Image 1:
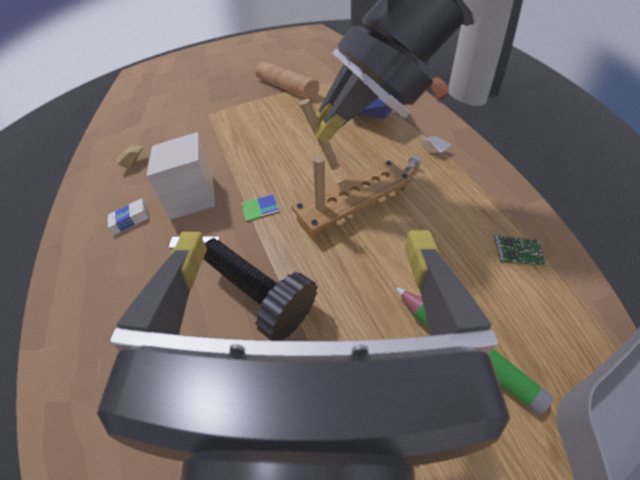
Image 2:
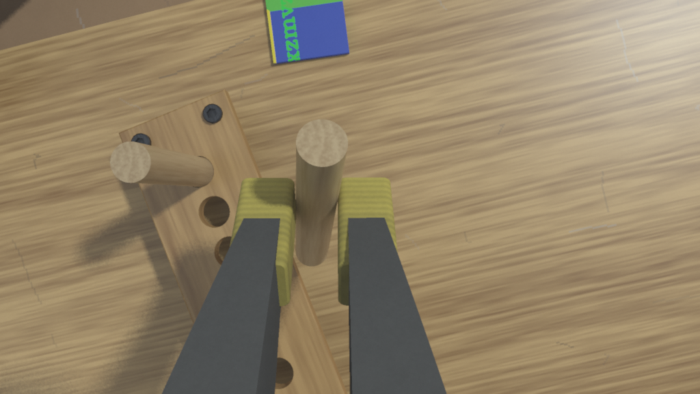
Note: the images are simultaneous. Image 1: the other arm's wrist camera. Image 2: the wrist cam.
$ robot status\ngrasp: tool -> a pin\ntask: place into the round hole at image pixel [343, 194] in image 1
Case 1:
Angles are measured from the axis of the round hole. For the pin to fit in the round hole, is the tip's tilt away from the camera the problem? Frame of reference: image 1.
No
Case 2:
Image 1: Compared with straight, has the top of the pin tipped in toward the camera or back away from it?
It has tipped 2 degrees back away from the camera.
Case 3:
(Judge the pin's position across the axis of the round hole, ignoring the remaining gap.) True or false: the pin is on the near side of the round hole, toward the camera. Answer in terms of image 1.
False
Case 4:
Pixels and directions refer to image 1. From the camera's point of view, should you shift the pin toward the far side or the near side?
The near side
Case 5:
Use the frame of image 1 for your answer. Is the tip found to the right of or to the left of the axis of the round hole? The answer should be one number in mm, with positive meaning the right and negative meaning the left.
-8
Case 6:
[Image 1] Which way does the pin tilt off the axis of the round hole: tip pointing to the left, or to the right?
Right
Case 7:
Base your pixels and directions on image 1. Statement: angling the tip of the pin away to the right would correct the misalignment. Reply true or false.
false
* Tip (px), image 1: (335, 166)
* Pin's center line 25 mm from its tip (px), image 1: (325, 145)
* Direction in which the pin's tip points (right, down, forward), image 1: [0.38, 0.60, 0.70]
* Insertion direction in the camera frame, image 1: [0.02, 0.61, 0.79]
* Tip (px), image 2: (311, 250)
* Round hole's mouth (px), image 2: (230, 252)
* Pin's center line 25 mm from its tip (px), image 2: (314, 222)
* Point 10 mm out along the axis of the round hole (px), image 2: (221, 255)
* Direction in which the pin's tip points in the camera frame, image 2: [-0.08, 0.34, 0.94]
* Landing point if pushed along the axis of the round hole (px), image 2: (316, 247)
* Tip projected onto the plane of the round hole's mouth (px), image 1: (335, 177)
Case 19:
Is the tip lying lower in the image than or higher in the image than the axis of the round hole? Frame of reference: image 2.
Higher
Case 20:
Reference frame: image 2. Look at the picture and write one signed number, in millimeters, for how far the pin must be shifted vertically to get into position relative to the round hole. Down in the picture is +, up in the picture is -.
+2 mm
